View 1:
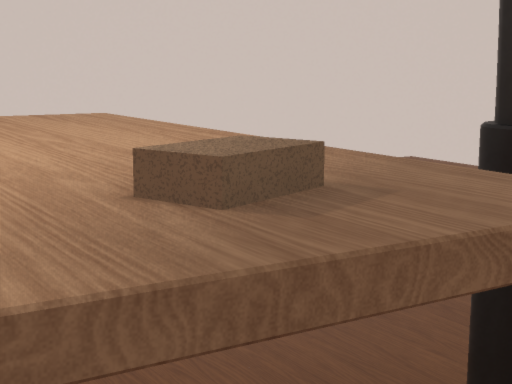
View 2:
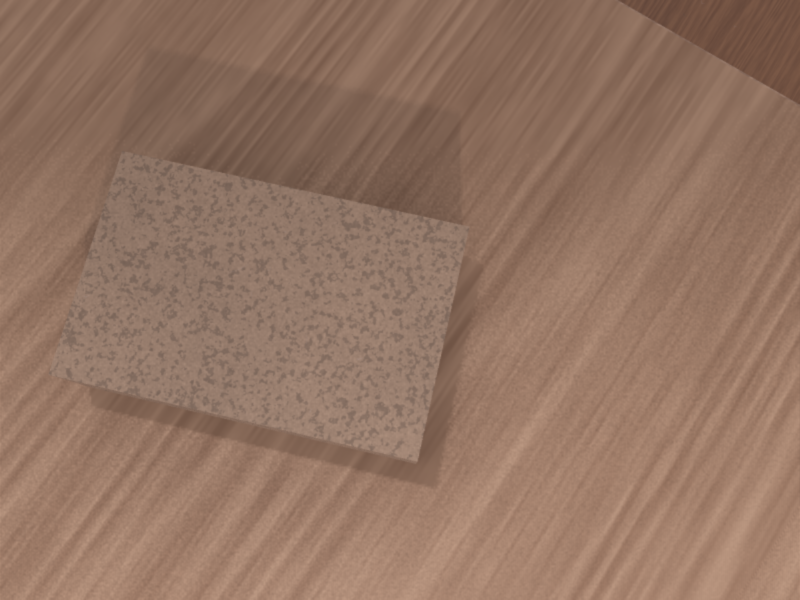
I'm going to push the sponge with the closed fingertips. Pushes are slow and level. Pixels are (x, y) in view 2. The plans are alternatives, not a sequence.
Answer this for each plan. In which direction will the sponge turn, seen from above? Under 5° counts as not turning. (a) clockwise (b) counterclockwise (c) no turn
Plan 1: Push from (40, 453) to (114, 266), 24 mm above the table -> a
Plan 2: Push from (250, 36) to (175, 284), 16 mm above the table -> b
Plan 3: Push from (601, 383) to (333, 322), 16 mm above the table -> c
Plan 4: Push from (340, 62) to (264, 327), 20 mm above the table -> c
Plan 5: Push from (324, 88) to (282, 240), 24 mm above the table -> c
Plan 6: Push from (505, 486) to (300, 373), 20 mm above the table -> a
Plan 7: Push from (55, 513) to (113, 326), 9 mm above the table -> a
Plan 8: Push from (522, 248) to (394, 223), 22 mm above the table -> b
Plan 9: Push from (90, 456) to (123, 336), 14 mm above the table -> a
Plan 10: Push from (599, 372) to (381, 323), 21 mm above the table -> c
